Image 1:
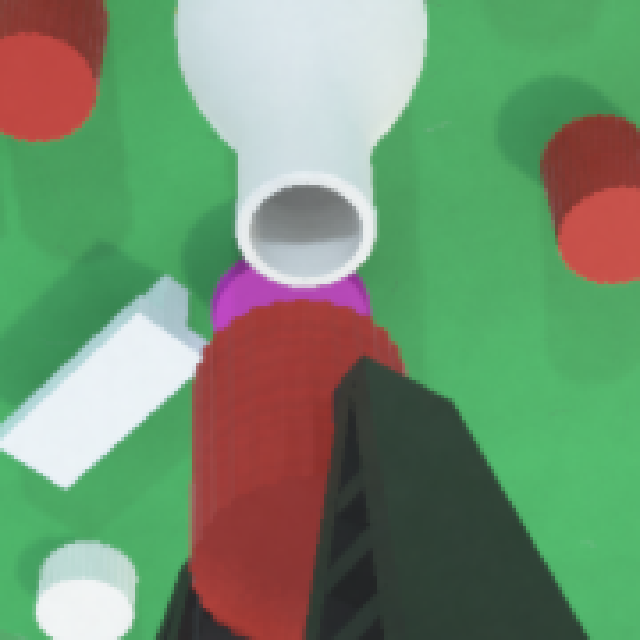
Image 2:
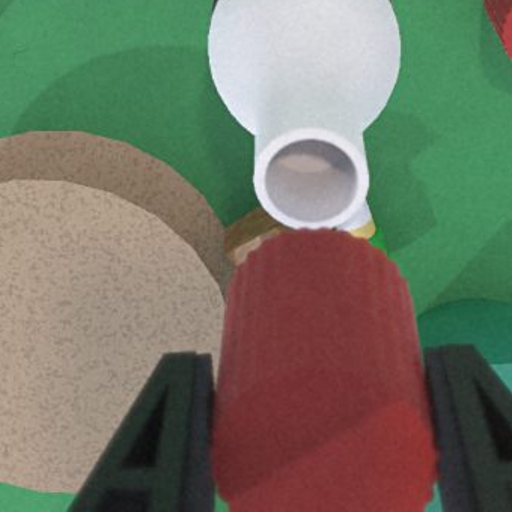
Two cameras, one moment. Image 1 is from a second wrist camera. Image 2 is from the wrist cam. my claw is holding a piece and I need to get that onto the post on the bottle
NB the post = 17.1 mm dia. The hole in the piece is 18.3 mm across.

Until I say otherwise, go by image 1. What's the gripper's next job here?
Shift the piece 1.1 mm right and 0.7 mm away from the camera. Then push it straight on.
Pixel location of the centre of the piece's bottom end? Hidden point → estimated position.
x=299, y=384
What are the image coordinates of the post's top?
x=306, y=231
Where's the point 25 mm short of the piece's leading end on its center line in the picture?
x=310, y=549
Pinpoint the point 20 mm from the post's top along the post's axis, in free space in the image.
x=308, y=332
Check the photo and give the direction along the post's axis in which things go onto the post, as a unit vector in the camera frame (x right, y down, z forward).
[-0.02, -0.54, 0.84]
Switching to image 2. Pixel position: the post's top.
x=311, y=181
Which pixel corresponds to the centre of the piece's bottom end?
x=318, y=309
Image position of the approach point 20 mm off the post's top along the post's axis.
x=315, y=255
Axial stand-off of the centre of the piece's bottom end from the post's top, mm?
30.1 mm
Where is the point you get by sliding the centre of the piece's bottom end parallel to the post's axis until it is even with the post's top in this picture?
x=311, y=189
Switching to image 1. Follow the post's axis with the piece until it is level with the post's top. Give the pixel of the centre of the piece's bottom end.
x=297, y=227
